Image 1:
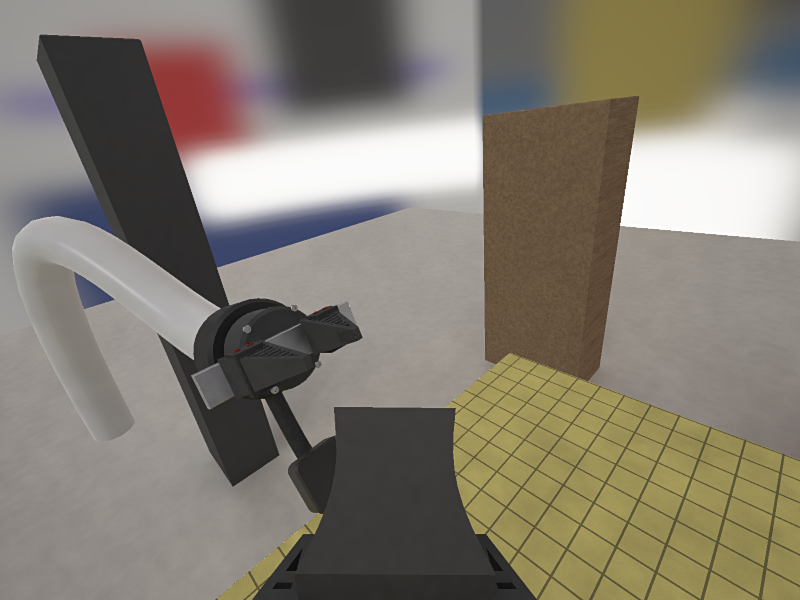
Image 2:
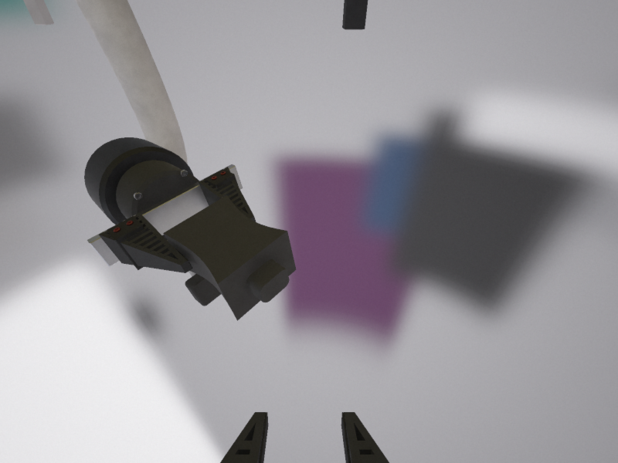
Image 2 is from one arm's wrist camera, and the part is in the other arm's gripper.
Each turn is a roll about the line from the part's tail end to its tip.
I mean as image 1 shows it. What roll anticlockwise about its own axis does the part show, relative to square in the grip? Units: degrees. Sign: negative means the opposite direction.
-1
